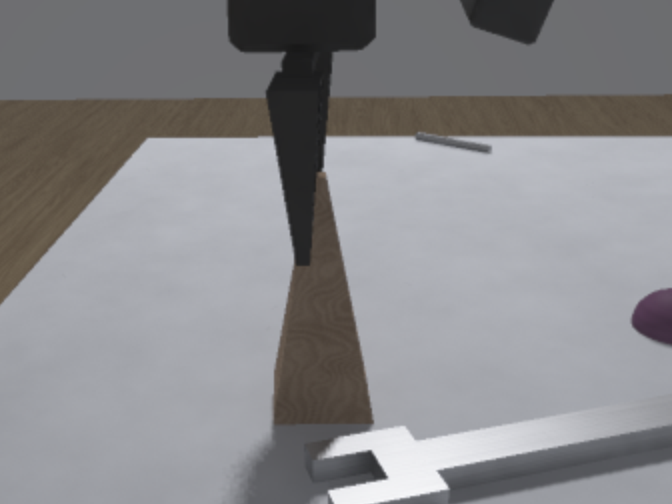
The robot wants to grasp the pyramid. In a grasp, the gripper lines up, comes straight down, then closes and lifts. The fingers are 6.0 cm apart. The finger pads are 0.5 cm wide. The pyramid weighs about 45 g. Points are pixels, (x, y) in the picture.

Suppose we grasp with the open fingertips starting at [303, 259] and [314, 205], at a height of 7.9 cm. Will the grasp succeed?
Yes.
